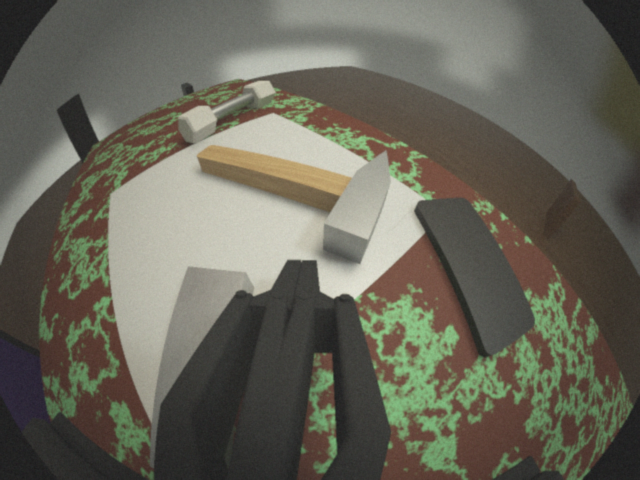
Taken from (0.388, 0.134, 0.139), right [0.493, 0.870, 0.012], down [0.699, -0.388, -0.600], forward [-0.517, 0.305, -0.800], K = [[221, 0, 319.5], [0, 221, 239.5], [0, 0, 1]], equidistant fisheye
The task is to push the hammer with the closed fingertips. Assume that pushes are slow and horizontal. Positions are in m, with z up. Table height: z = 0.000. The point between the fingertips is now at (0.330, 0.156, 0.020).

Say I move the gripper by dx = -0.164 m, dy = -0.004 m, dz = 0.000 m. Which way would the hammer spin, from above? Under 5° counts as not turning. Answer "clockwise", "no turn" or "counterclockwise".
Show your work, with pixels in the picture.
The push goes from (302, 277) to (232, 157).
In the picture, it goes mostly up.
The center of mass is at (353, 199). Projected to the push's height, it's at (354, 194).
The push's line passes left of the center of mass.
Pushing up, left of the center of mass, turns it clockwise.
Answer: clockwise
